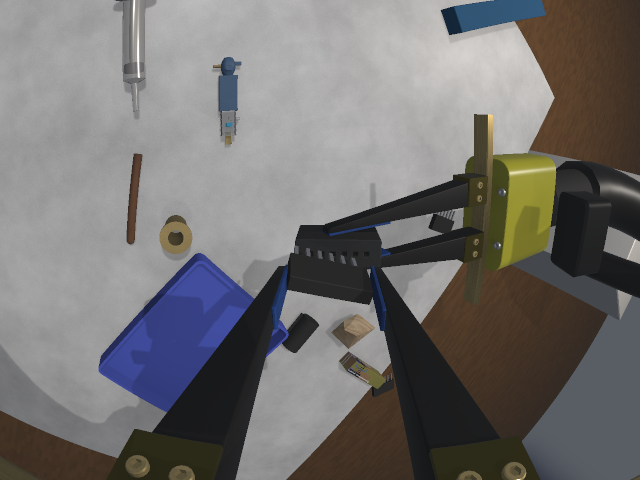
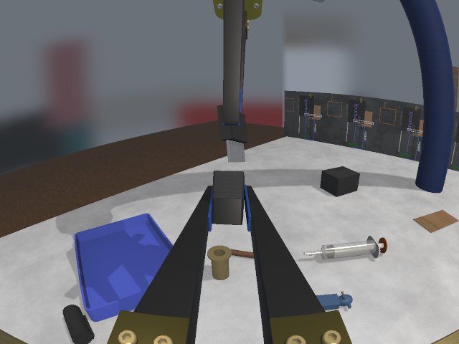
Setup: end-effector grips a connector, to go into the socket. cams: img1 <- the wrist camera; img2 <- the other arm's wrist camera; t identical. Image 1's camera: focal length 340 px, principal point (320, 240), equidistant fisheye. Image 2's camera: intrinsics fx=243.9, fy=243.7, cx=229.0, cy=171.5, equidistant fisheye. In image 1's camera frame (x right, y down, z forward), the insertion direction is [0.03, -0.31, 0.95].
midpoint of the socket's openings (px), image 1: (338, 254)
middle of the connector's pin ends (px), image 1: (324, 253)
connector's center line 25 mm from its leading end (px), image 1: (330, 285)
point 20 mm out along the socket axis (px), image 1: (339, 271)
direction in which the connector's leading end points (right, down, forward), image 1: [-0.07, -0.43, 0.90]
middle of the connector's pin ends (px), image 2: (237, 162)
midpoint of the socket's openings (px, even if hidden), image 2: (231, 174)
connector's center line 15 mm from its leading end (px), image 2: (234, 135)
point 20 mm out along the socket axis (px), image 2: (232, 136)
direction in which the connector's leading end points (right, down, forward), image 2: [0.10, 0.99, 0.01]
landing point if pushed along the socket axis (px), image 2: (237, 174)
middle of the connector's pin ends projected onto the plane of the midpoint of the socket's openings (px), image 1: (325, 247)
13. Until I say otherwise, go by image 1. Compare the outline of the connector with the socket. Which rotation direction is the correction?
Counterclockwise
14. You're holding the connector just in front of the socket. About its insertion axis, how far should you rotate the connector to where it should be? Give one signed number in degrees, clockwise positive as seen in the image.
-15°
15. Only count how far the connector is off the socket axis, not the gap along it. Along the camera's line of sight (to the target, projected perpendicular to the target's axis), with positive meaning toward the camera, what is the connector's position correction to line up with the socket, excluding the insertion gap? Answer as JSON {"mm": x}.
{"mm": -3.1}
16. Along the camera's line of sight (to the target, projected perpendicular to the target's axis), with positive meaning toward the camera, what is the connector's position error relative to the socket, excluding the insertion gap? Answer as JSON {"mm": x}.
{"mm": 3.1}
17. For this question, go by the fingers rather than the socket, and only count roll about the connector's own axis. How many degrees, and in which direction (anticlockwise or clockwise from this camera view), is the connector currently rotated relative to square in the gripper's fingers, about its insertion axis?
16°, clockwise
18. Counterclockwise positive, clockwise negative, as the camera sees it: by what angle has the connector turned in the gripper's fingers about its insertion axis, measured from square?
-16°
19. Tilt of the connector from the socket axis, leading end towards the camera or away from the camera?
towards
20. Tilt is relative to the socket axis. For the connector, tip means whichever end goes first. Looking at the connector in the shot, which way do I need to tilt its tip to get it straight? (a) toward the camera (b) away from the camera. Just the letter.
b
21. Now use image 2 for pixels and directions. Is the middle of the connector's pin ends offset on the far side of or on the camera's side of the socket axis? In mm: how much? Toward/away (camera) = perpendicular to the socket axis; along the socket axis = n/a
far side, 5.9 mm
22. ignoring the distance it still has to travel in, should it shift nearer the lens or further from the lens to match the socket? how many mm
nearer the lens, 5.9 mm
